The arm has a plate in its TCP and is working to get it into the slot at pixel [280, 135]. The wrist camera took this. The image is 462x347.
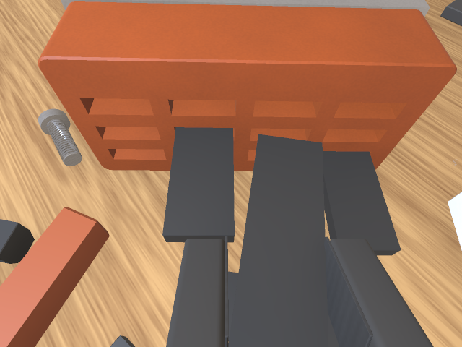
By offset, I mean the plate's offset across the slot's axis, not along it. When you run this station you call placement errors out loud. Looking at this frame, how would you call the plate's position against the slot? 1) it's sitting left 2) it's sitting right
2
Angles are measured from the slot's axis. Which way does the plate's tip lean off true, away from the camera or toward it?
Away
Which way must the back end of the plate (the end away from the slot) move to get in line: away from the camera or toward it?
Away from the camera
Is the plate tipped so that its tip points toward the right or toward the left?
Its tip points toward the right.
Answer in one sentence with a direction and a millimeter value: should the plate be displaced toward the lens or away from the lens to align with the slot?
It should be displaced 7 mm away from the lens.
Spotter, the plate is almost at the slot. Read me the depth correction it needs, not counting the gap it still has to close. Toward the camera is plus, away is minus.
-7 mm
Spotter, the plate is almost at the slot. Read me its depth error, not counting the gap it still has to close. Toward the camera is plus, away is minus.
+7 mm
